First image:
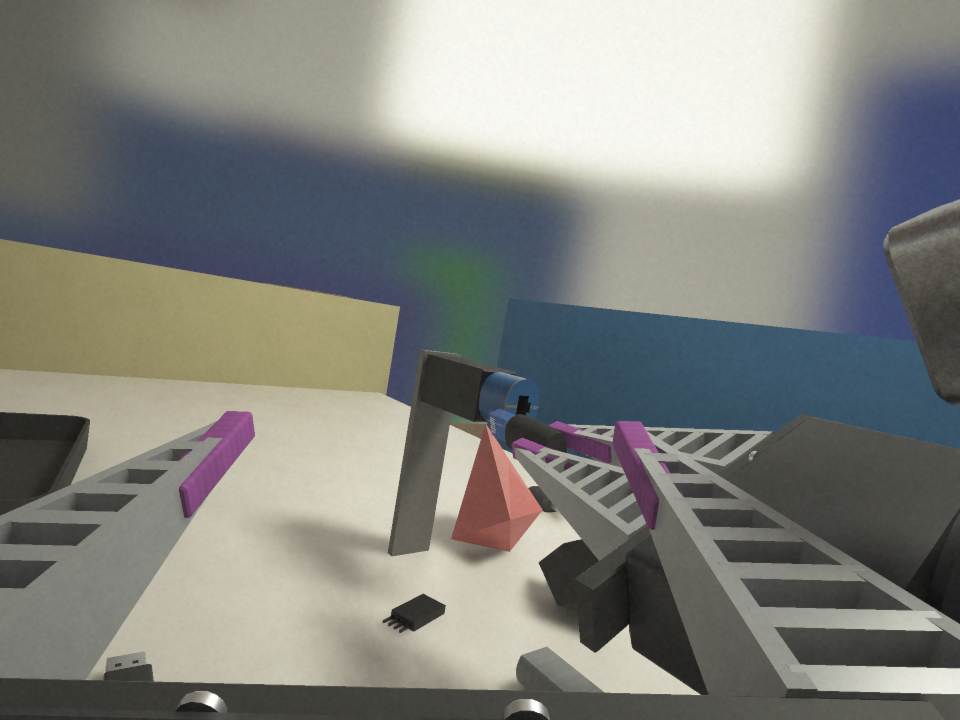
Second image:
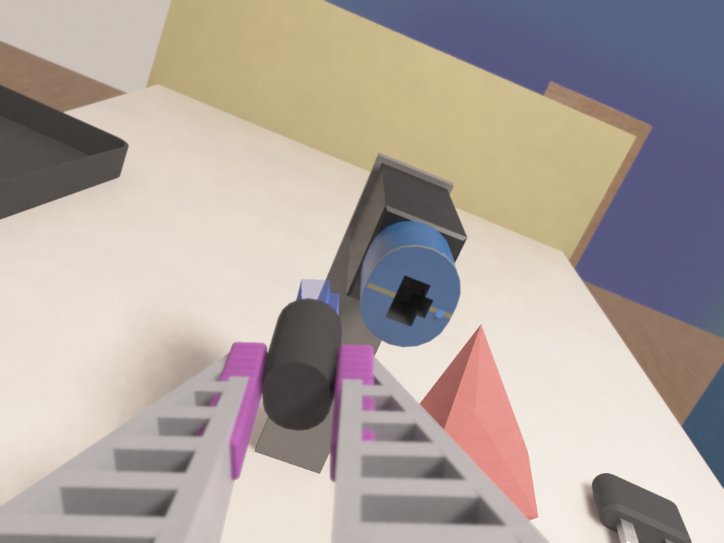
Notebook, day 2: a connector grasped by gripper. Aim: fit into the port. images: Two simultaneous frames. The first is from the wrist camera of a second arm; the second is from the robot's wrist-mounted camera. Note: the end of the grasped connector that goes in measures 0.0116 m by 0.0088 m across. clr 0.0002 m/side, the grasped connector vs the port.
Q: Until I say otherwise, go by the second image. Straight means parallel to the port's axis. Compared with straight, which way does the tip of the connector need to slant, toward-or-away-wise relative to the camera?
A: Away from the camera
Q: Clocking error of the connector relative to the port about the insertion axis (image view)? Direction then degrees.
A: CCW 21 deg
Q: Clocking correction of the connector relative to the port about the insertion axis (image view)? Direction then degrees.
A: CW 21 deg
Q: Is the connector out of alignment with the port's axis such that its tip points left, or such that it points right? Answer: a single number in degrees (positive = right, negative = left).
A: 1
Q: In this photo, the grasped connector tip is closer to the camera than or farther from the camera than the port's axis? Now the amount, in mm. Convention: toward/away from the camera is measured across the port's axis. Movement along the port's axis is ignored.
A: 2 mm closer
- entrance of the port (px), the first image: x=522, y=407
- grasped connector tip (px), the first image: x=495, y=421
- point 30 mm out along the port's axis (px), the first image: x=566, y=422
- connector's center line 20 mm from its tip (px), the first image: x=523, y=434
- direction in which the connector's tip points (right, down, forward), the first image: [-0.61, -0.21, 0.77]
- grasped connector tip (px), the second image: x=315, y=301
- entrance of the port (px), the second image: x=407, y=301
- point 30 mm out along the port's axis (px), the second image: x=415, y=359
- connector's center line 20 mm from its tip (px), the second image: x=307, y=343
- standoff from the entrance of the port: 6 mm
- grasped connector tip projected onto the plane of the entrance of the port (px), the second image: x=317, y=292
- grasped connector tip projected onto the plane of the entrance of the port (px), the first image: x=487, y=418
